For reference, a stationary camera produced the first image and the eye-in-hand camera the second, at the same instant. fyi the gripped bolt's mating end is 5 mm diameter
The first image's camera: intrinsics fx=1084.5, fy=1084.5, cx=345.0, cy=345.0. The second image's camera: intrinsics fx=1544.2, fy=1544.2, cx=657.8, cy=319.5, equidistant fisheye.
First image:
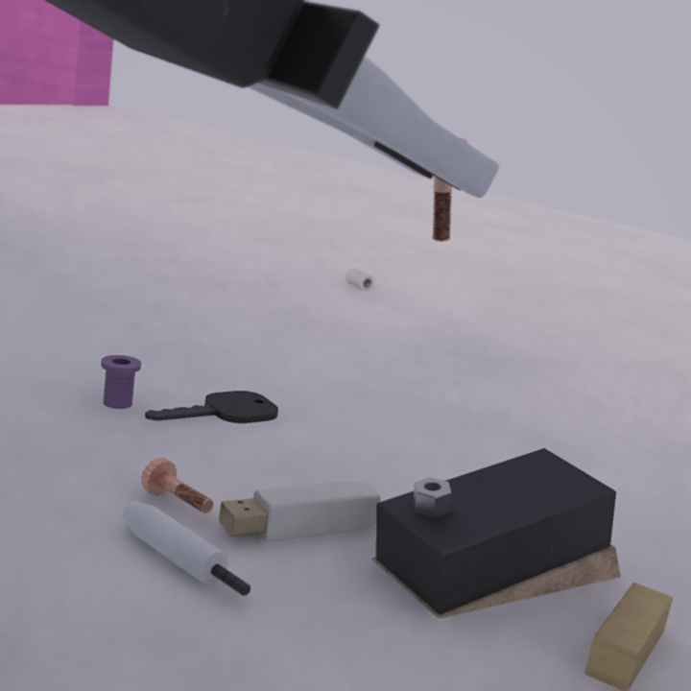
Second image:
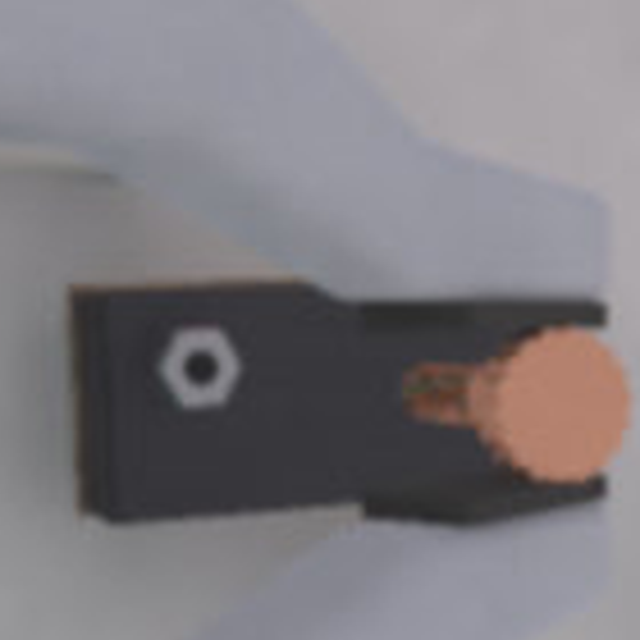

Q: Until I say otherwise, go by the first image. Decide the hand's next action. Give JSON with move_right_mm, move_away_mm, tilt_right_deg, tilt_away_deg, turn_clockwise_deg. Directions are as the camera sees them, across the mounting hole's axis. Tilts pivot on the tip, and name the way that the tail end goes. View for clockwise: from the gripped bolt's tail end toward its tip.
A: {"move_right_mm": 0.0, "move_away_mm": 0.0, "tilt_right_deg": 0, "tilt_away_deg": 0, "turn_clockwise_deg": 0}
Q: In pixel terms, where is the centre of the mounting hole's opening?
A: (432, 486)
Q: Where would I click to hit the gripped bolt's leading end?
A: (441, 239)
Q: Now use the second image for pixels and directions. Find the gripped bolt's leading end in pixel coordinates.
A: (426, 391)
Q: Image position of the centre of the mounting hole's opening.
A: (201, 368)
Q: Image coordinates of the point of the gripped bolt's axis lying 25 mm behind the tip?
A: (557, 405)
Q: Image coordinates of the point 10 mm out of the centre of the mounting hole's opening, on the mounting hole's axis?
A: (222, 370)
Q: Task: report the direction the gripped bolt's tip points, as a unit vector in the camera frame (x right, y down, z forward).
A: [-0.53, 0.00, 0.85]
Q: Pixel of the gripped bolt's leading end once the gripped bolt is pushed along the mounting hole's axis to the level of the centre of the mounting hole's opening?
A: (201, 368)
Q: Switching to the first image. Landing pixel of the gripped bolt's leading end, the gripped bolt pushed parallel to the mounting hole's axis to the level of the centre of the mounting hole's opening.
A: (432, 486)
